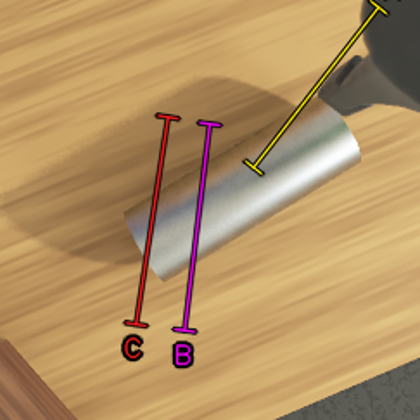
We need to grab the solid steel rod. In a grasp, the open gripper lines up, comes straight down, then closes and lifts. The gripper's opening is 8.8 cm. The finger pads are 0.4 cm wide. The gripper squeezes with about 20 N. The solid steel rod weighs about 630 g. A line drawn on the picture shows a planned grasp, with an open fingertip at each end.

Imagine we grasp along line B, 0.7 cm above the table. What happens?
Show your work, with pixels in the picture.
Open fingertips: (184, 330) and (209, 124)
Way in: clear.
The fingers overlap it by 2.6 cm from their tips.
Width at the pads: 4.7 cm
Once gripped, the pads press on it about 25° from head-on.
Weight: about 630 g
Center of mass: (241, 187), 2.1 cm horizontally from the middle of where it's gripped
That's more twist than the pads can resist.
Answer: It swings in the fingers, since they grip too far from its center of mass.
